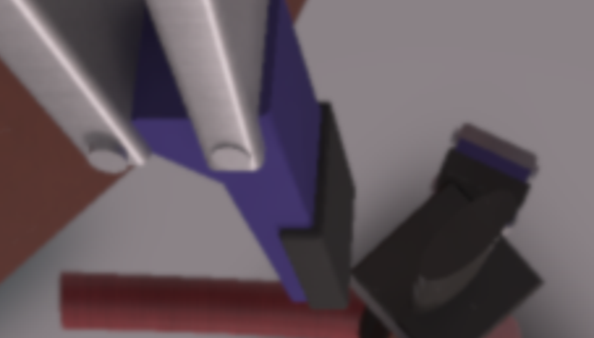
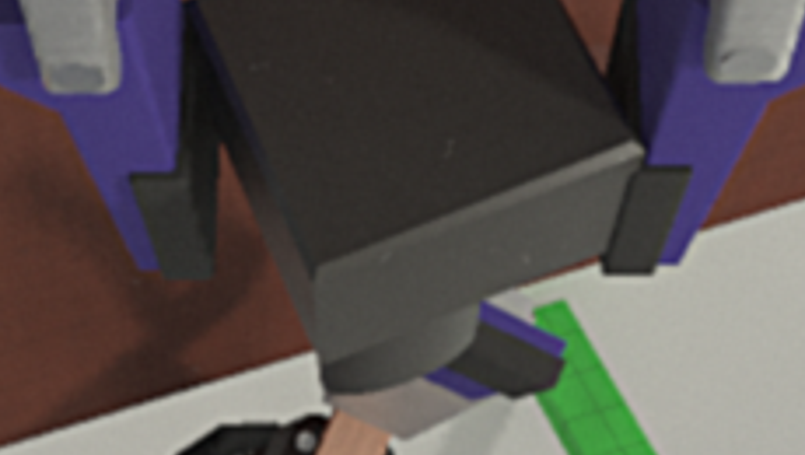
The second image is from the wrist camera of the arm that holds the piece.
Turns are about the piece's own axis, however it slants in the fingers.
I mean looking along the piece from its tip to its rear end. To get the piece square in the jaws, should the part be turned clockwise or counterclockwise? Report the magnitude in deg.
counterclockwise, 24°
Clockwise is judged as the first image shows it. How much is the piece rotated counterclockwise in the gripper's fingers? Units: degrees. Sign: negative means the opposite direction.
-24
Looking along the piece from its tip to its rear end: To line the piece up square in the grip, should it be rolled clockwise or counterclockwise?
counterclockwise
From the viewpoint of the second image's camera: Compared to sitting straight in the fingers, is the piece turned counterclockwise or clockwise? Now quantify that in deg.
counterclockwise, 24°
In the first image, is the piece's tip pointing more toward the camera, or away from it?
toward
